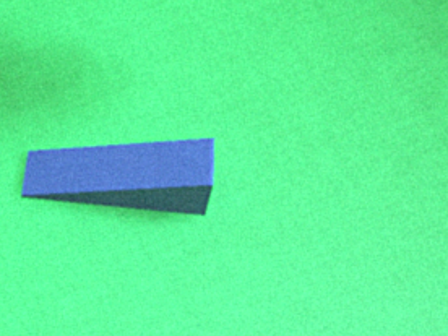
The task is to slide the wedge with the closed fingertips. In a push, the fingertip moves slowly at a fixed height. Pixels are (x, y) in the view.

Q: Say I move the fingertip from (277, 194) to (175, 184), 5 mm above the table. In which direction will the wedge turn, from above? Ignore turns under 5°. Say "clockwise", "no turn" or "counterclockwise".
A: no turn
